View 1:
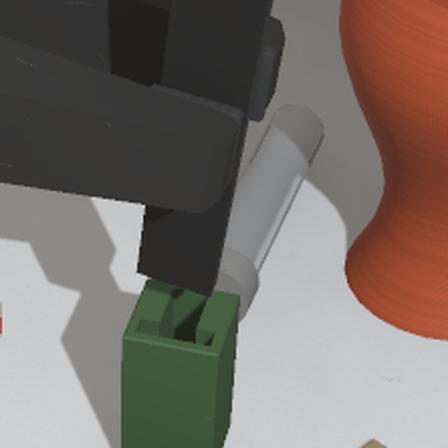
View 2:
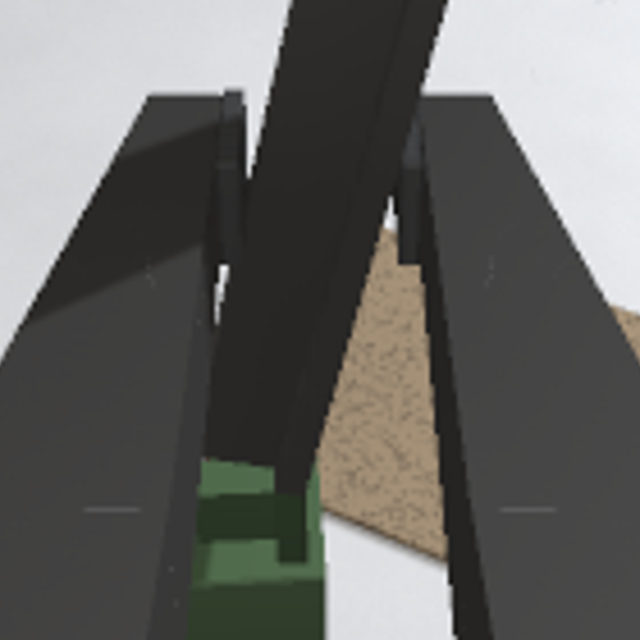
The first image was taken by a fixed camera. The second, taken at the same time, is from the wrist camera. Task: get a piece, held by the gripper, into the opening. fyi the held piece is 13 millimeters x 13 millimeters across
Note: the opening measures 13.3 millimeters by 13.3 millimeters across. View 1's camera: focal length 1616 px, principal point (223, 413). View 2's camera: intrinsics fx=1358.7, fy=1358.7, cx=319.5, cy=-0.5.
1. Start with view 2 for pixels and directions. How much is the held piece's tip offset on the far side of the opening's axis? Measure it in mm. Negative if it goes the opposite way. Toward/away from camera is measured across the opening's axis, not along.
+0.1

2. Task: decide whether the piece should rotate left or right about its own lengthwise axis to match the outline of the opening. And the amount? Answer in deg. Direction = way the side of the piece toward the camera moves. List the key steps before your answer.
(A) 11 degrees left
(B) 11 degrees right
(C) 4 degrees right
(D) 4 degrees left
Across its tip, its midline runs from (197, 442) to (296, 457)
Matched to the opening, that would run from (197, 444) to (296, 454)
So it's rolled about 4° left
Final answer: C

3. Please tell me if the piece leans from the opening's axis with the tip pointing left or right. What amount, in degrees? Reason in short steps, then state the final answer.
Tip at (247, 449)
50 mm back along its center line: (344, 74)
If it were straight, that would be at (234, 105)
The difference has a component of 113.5 px right
At about 10.44 px/mm, that's 113.5 / 10.44 = 10.9 mm
Its tail end leans asin(10.9 / 50) = 13° that way, so its tip points left
Final answer: left, 13 degrees

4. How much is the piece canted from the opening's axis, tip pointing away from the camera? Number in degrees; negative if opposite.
-7
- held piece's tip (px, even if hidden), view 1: (185, 259)
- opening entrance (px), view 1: (182, 314)
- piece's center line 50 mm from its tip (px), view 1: (221, 48)
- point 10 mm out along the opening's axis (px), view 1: (184, 270)
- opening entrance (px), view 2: (250, 516)
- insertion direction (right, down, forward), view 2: [-0.01, 0.83, 0.56]
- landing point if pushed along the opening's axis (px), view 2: (249, 516)
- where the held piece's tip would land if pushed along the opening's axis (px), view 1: (182, 314)
